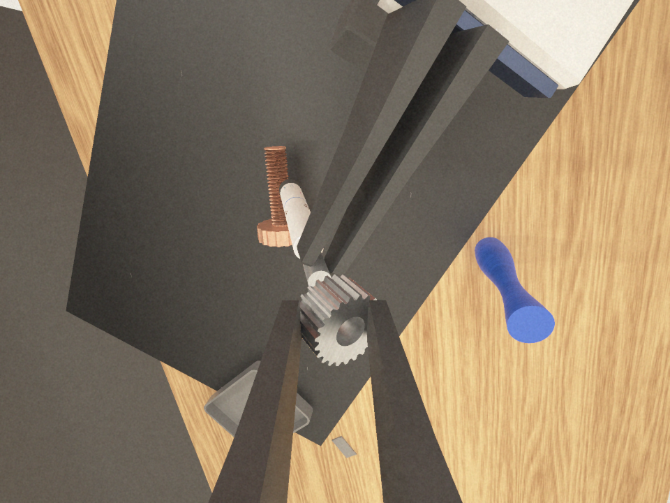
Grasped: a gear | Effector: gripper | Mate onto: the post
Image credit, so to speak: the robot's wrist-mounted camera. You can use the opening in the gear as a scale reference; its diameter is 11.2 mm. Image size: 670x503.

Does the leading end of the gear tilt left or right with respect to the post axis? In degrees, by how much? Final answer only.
19° left
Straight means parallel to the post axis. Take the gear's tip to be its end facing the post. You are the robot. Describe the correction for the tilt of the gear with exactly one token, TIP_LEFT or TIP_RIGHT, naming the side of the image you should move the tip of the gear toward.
TIP_RIGHT
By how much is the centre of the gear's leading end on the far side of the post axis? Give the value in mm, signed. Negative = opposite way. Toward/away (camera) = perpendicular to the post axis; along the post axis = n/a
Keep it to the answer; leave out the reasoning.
-6.7
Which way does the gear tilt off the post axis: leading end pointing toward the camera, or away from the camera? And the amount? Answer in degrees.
5° toward
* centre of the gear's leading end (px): (327, 307)
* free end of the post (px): (319, 281)
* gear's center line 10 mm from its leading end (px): (342, 323)
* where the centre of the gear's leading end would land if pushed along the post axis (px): (314, 269)
